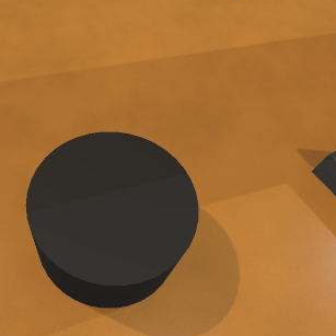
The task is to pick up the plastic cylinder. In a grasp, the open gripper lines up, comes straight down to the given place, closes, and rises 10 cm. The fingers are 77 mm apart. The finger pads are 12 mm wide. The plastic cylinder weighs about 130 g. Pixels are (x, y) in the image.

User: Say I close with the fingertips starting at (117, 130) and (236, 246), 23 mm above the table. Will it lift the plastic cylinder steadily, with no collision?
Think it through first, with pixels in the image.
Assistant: Way in: clear.
The fingers overlap it by 15 mm from their tips.
They meet a corner or a slope.
That's too steep for friction to hold.
Answer: No.
